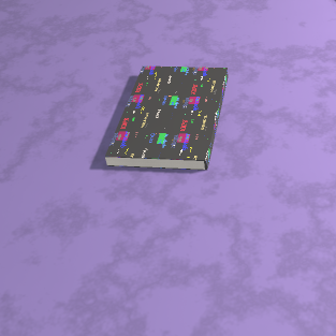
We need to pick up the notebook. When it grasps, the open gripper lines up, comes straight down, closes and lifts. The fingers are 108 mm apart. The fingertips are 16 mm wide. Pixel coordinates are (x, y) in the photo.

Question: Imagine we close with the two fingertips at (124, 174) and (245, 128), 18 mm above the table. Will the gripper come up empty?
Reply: Yes.
